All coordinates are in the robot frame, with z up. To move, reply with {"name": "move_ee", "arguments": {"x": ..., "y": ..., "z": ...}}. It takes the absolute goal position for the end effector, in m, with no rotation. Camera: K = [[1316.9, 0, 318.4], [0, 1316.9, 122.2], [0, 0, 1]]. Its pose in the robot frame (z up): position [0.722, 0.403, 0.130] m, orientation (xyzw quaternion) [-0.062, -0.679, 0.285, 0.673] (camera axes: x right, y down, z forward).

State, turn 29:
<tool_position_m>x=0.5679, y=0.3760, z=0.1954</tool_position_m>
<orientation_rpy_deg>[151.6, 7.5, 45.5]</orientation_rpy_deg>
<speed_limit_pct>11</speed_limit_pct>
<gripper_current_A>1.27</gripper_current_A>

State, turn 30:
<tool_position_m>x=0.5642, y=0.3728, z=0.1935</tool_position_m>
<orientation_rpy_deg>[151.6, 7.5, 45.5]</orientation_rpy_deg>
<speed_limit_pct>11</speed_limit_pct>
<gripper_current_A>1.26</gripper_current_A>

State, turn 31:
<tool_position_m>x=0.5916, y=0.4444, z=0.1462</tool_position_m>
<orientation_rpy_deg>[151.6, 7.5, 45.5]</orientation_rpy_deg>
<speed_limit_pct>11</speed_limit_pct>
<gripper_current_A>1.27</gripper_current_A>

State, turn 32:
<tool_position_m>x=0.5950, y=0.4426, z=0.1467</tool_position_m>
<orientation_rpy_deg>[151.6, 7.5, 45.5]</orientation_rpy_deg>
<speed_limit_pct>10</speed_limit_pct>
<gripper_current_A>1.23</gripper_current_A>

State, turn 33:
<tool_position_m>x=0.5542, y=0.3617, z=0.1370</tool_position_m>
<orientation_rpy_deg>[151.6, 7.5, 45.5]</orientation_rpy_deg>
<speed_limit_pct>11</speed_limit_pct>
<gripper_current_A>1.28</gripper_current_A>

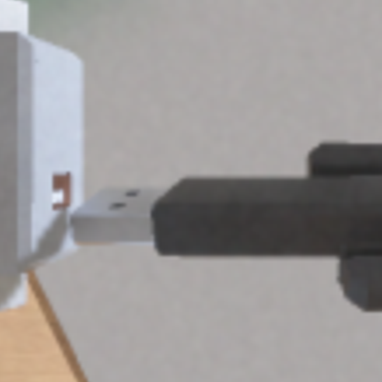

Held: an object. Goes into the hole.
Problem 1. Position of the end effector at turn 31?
x=0.5916, y=0.4444, z=0.1462
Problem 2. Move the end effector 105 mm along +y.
{"name": "move_ee", "arguments": {"x": 0.5542, "y": 0.4667, "z": 0.1370}}
